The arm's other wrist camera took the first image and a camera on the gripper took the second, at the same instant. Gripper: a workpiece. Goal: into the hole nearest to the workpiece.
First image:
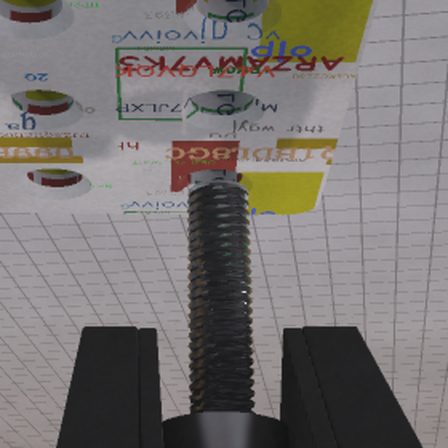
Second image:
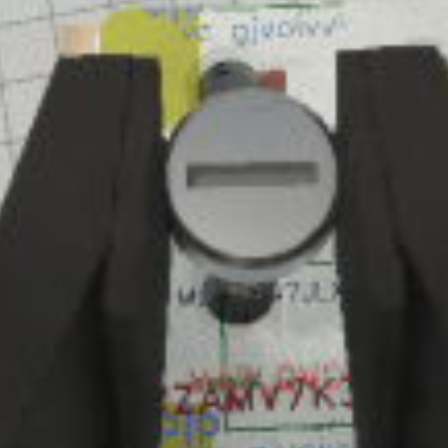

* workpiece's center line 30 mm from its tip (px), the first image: (222, 425)
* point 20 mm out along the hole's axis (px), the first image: (225, 253)
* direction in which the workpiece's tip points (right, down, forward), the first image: [0.03, -0.89, 0.45]
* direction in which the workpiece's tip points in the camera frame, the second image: [0.01, 0.34, 0.94]
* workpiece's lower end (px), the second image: (247, 262)
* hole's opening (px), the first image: (222, 110)
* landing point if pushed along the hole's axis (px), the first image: (216, 113)
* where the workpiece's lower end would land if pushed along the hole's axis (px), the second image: (245, 280)
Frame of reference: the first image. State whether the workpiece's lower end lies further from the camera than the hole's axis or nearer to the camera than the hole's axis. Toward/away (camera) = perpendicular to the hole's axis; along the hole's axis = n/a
further
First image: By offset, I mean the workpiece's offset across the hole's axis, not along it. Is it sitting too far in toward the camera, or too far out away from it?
Too far out away from it
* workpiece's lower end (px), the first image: (217, 191)
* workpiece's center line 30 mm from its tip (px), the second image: (250, 197)
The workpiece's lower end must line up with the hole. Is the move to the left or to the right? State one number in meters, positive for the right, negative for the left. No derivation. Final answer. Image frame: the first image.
0.0008
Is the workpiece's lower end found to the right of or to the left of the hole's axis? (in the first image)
left
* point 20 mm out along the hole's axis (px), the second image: (240, 255)
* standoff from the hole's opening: 0.0112 m
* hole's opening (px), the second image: (239, 288)
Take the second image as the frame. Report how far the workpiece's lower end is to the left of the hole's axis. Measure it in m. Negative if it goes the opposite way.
-0.0007
